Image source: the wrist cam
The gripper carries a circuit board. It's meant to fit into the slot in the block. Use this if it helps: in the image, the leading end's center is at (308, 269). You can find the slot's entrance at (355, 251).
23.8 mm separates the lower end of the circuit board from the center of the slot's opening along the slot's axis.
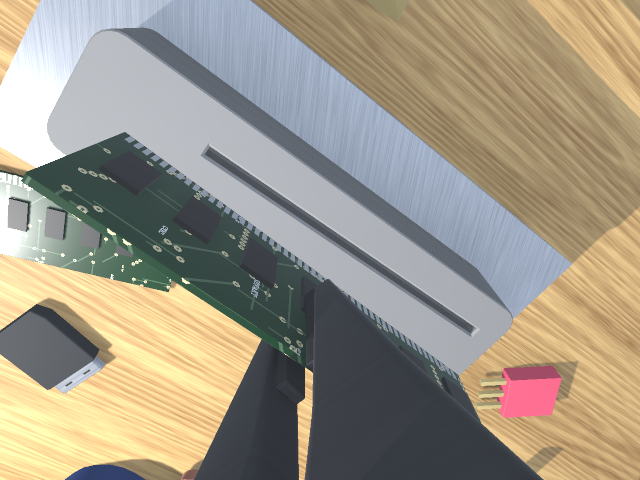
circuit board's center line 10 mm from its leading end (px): (309, 289)
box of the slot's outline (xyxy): [209, 150, 473, 332]
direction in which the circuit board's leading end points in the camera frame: [-0.03, -0.37, 0.93]
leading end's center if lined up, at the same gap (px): (368, 295)
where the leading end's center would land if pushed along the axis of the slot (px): (305, 228)

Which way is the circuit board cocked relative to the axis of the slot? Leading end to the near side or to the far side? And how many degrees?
4 deg to the far side

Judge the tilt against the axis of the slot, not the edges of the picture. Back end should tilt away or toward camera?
away

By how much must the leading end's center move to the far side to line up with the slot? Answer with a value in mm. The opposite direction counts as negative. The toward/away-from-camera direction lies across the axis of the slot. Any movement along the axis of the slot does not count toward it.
10.3

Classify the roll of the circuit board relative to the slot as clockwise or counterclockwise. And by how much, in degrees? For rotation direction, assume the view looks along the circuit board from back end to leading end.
2 deg clockwise

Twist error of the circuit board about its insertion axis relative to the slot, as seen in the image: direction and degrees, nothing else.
clockwise 2°

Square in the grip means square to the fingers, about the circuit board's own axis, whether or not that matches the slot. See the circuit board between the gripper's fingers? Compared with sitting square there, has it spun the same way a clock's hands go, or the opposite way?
It has spun the opposite way to a clock's hands, by 10°.

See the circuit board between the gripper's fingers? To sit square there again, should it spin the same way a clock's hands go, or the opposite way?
It should spin the same way as a clock's hands, by 10°.
